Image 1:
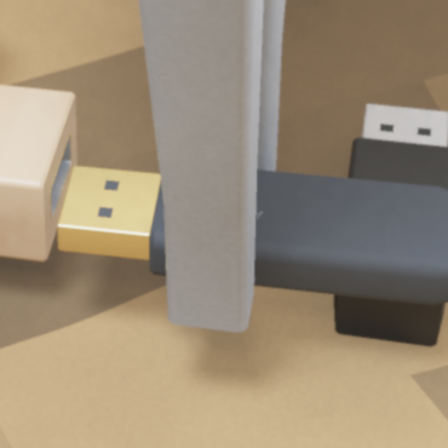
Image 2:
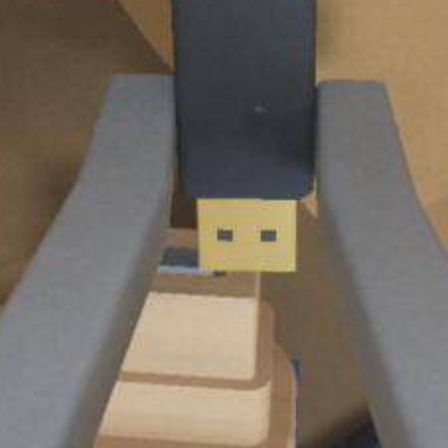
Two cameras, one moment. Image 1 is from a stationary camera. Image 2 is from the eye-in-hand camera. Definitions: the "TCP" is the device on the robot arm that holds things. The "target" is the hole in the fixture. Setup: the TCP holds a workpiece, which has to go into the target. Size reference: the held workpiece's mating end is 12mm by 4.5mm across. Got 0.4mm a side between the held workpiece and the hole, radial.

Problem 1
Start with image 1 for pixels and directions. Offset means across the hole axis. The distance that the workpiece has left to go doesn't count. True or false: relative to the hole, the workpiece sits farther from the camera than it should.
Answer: False

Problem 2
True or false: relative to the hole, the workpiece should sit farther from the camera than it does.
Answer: True

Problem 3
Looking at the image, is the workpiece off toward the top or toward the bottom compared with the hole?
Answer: It's off toward the bottom of the image.

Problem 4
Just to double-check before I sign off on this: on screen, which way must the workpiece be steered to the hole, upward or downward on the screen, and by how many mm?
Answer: Upward, 4.1 mm

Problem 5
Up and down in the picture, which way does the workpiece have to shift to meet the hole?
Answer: Up
